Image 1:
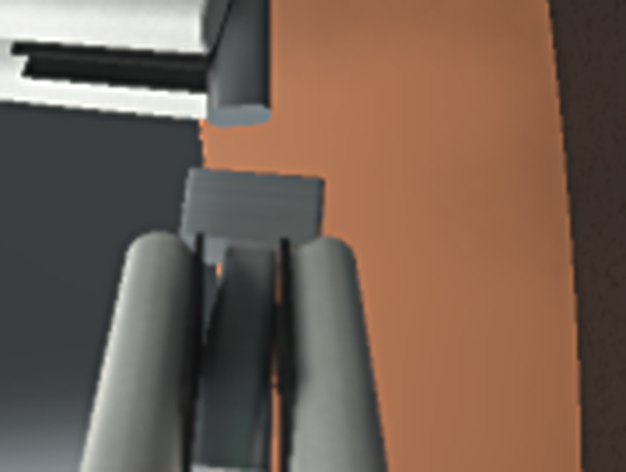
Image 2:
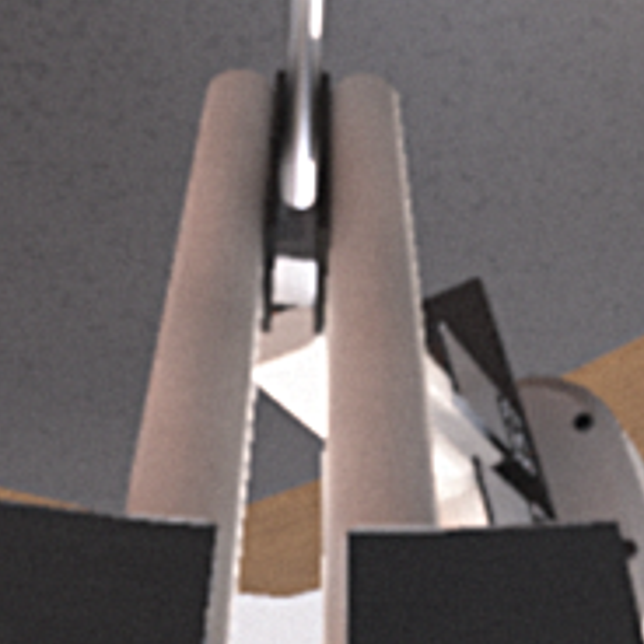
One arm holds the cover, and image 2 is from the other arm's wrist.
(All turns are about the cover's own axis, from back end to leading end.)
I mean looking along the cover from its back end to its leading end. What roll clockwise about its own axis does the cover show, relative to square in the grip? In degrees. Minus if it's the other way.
-5
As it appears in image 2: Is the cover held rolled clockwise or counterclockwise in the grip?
clockwise
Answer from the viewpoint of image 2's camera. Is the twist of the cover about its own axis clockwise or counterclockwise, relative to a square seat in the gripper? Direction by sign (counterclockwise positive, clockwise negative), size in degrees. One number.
-5
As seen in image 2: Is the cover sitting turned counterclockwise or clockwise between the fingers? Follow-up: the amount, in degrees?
clockwise, 5°
